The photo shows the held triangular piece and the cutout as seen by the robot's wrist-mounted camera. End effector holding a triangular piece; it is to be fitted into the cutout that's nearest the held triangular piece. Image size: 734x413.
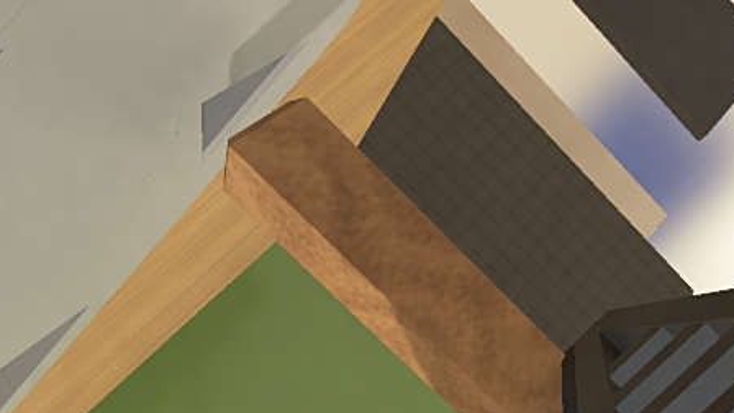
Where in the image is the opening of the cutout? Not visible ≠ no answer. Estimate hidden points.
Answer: (239, 103)

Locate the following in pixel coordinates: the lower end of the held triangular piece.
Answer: (247, 138)

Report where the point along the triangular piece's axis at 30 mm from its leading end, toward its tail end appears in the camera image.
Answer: (478, 362)

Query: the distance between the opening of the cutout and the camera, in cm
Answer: 10.8 cm

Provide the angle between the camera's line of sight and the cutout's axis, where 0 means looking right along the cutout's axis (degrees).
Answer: 77.0°

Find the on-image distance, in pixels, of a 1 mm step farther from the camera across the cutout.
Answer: 2.5

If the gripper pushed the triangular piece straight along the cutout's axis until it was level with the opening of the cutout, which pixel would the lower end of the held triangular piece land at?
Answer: (210, 103)

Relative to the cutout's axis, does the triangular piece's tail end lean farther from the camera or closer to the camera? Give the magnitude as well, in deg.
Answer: 0.0°

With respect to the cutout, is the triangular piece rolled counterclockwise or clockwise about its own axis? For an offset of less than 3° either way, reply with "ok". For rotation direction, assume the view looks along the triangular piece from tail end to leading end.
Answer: ok

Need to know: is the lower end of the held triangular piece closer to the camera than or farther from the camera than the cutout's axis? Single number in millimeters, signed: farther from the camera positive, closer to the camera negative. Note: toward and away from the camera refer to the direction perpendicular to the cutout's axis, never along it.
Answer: -7.7
